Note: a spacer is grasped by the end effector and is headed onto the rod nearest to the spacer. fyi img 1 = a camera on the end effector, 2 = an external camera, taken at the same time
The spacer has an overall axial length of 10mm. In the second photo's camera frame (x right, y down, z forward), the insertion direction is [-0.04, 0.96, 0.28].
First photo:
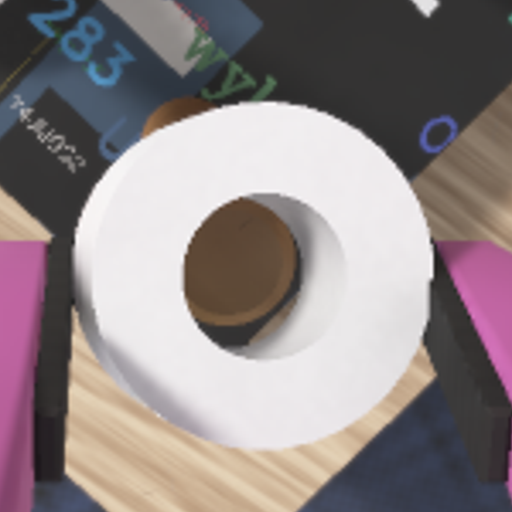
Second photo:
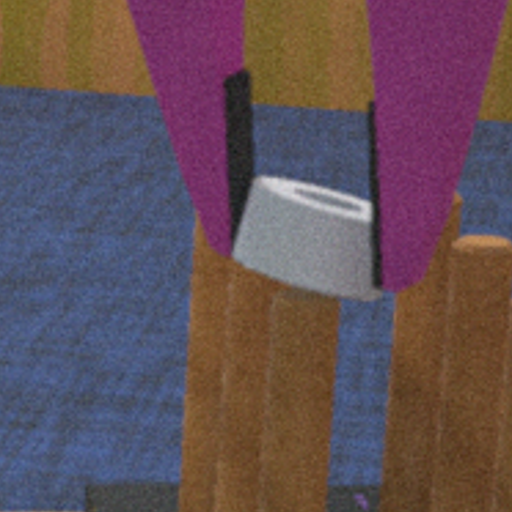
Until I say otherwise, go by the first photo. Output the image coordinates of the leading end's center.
[227, 272]
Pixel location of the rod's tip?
[228, 262]
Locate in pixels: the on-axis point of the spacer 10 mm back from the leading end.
[265, 276]
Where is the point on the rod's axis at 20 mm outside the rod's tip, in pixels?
[255, 343]
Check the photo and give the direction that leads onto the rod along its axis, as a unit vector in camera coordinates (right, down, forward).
[-0.01, -0.25, 0.97]
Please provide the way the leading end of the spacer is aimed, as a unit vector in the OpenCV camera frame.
[-0.14, -0.06, 0.99]
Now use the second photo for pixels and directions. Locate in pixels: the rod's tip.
[307, 294]
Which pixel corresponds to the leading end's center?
[306, 276]
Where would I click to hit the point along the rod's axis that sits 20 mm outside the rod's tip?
[317, 137]
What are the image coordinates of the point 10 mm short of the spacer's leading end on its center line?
[329, 200]
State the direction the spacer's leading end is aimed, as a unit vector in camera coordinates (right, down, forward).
[-0.26, 0.94, 0.22]
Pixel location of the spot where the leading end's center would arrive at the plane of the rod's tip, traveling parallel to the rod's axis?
[305, 294]
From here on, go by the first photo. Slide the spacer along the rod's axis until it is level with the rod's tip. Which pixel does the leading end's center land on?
[225, 264]
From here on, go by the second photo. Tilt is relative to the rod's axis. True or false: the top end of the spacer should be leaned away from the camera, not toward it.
False
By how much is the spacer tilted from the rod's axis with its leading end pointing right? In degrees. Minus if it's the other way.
-12.5
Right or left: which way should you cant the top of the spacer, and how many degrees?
Left, 12.5 degrees
